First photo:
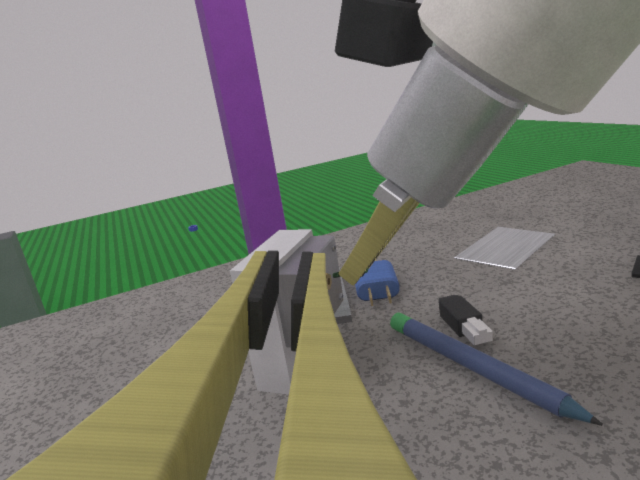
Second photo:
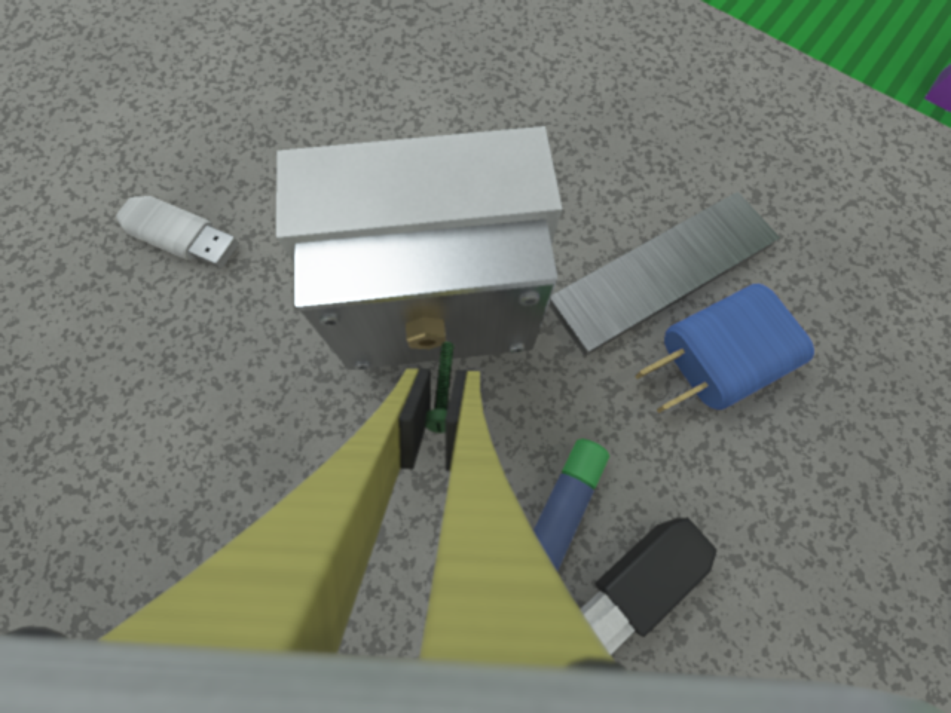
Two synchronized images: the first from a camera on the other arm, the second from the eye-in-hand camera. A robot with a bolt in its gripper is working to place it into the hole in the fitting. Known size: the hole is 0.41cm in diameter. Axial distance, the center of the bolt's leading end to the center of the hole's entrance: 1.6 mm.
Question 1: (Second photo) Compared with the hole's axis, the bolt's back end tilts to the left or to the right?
left
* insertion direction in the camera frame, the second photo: [-0.12, -0.94, 0.32]
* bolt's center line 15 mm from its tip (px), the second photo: (441, 401)
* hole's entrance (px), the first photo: (328, 281)
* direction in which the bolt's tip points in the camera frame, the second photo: [0.05, -0.79, 0.61]
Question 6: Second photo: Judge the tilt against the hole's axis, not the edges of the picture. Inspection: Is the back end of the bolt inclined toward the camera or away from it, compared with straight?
The back end is inclined 19° toward the camera.
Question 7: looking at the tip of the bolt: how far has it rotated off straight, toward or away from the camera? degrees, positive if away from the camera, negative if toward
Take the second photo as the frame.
+19°
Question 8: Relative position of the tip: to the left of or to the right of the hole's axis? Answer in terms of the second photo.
right
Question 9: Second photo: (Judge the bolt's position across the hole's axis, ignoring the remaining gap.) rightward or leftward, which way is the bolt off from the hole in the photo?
rightward
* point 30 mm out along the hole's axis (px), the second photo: (439, 476)
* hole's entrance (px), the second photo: (427, 342)
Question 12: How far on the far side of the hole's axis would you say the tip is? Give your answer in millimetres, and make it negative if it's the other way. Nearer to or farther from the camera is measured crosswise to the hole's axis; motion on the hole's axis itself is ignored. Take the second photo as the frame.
-2
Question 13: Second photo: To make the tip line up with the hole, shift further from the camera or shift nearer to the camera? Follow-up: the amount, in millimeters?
2 mm further
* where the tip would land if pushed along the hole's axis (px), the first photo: (331, 275)
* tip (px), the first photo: (334, 275)
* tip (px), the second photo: (447, 345)
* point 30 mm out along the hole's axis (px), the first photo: (383, 282)
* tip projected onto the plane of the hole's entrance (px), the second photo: (446, 338)
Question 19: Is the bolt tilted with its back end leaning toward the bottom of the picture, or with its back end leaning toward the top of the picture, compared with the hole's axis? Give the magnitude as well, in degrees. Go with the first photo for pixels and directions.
Can't tell exactly from this view: probably between 23 deg up and 6 deg down. A closer look or another angle would help.
